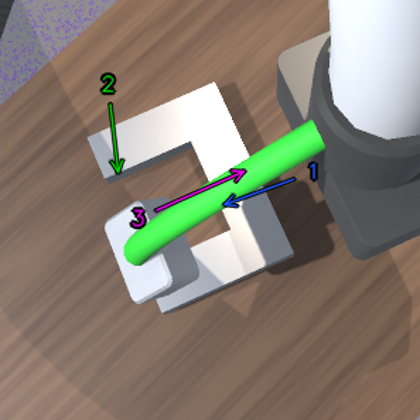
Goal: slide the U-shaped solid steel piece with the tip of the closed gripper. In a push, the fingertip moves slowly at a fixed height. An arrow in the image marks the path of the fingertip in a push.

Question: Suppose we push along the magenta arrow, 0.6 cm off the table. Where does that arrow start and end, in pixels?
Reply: From [156, 210] to [243, 171]

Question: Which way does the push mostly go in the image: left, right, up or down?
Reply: right

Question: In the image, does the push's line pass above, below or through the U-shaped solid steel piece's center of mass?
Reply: Through it

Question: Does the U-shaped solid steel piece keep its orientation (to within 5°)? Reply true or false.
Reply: true
